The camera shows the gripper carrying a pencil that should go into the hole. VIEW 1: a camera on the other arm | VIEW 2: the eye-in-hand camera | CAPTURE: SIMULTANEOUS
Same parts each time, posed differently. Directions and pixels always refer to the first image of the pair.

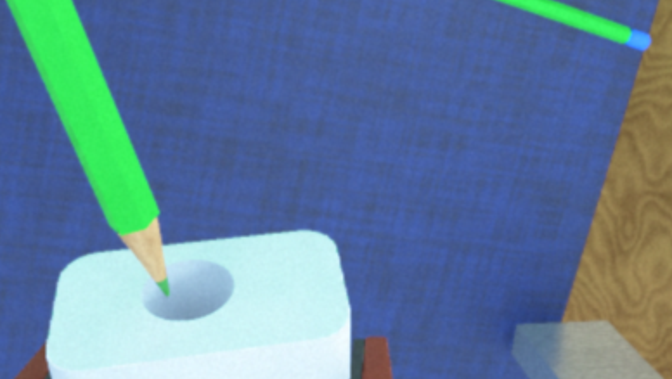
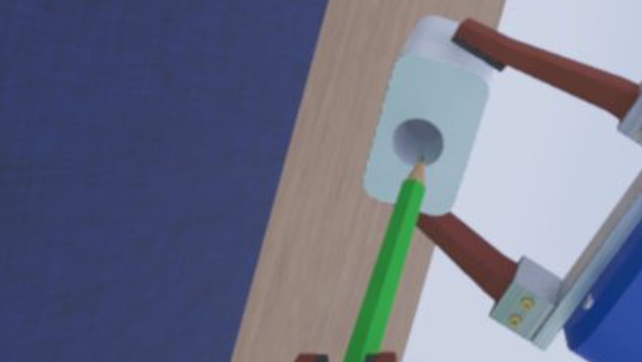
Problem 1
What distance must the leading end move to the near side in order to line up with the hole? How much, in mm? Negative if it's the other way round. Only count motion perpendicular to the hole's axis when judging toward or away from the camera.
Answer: -2.4

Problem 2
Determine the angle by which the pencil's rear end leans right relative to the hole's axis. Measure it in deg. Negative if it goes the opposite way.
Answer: -12

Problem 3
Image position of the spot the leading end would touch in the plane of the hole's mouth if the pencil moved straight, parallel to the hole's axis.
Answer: (168, 301)

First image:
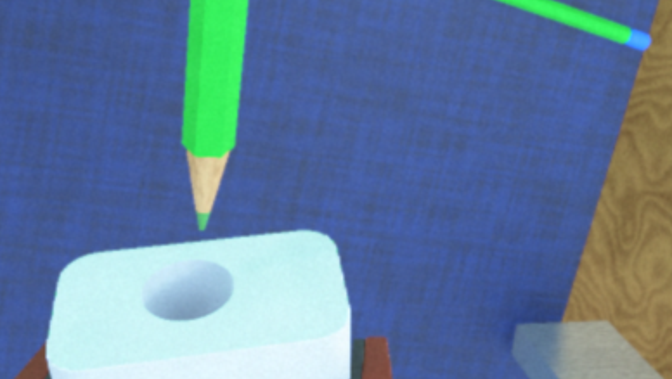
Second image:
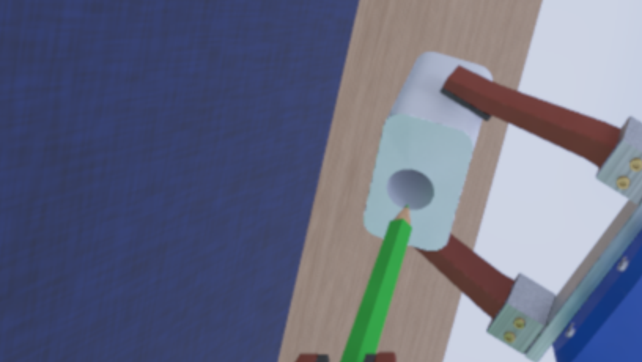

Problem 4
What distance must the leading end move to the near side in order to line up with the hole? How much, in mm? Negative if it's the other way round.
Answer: -1.5

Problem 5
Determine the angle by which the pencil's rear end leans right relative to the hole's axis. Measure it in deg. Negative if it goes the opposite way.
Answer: +8

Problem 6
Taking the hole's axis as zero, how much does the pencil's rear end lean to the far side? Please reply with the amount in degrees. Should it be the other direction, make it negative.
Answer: -3

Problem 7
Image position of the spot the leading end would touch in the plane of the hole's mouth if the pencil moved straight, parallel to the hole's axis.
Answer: (208, 291)

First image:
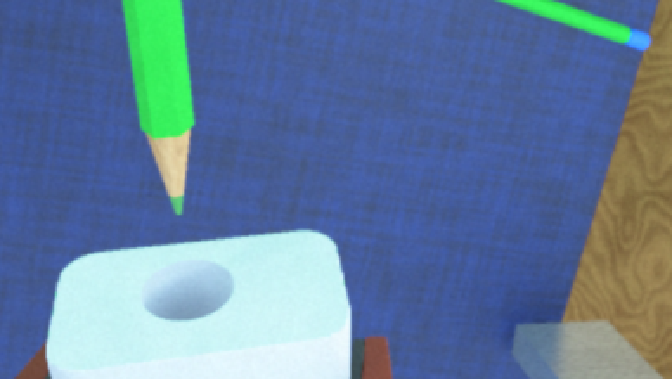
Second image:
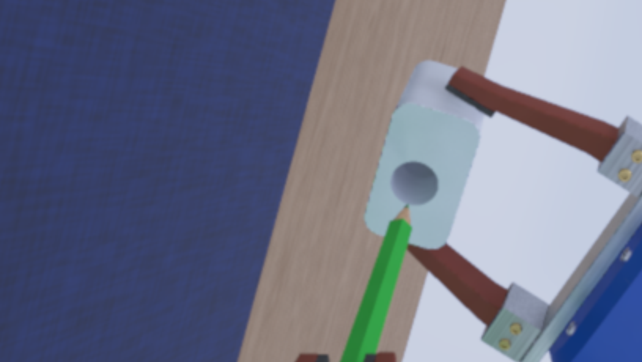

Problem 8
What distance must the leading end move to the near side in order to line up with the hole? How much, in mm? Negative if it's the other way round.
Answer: 0.0

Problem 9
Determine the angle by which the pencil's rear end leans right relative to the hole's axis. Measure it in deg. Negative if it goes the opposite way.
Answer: 0

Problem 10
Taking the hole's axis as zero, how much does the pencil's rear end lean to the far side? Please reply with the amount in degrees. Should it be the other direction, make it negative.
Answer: 0

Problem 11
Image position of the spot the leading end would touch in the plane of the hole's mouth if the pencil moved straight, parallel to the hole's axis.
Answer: (188, 289)
